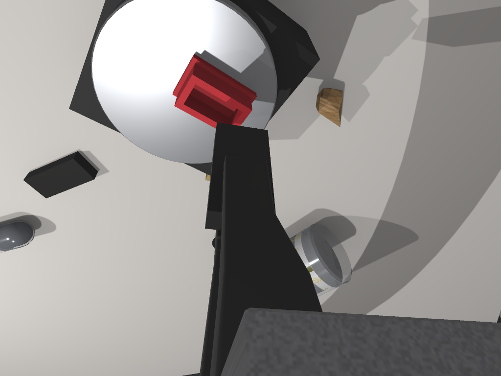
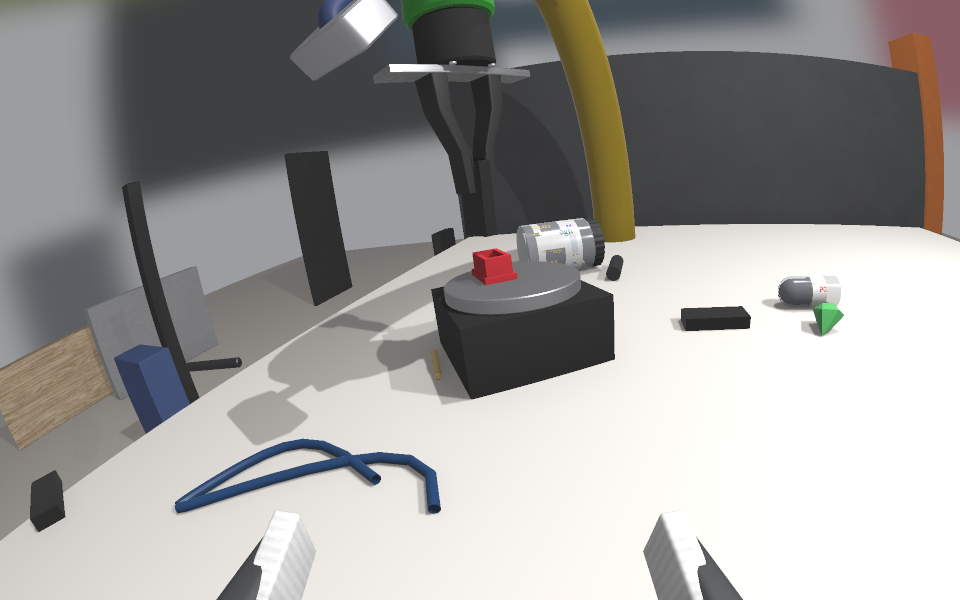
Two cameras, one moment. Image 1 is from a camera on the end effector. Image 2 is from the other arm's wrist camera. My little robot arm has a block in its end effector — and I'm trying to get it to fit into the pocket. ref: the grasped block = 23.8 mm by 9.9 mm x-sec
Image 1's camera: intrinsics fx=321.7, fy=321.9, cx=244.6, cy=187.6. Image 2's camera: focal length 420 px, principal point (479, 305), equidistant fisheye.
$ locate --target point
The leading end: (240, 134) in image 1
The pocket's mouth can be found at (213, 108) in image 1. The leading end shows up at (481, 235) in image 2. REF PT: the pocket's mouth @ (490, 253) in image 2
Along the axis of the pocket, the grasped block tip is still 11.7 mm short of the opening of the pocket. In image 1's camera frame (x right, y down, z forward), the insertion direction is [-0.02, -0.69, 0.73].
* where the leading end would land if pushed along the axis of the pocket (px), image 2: (483, 250)
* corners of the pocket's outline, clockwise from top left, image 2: (477, 252), (493, 249), (504, 254), (487, 257)
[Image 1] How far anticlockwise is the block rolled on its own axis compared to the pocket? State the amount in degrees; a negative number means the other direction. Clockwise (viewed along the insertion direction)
24
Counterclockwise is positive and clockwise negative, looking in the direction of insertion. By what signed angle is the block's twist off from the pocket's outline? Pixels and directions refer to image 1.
+24°
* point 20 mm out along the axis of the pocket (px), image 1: (211, 131)
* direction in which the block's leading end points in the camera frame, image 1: [0.00, -0.70, 0.71]
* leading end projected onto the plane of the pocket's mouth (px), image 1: (240, 121)
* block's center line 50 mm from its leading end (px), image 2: (473, 166)
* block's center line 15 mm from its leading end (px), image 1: (240, 154)
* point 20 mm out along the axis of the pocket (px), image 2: (487, 225)
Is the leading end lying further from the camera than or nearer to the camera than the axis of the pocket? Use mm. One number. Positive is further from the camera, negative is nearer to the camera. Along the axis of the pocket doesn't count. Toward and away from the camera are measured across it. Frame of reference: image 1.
6.5
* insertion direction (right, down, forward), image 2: [0.13, 0.94, 0.31]
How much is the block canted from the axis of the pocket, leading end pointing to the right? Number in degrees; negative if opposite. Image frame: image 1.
1
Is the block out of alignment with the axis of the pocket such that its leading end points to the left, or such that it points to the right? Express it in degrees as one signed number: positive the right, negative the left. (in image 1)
1
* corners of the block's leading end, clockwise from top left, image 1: (216, 122), (267, 129), (263, 146), (214, 139)
